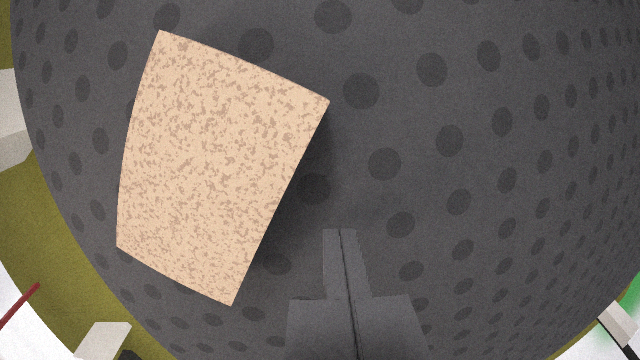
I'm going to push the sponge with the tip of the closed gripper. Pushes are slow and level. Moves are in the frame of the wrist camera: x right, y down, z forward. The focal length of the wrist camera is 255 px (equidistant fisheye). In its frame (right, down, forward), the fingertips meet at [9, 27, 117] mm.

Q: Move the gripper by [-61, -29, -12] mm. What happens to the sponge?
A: It slides along with almost no turn.
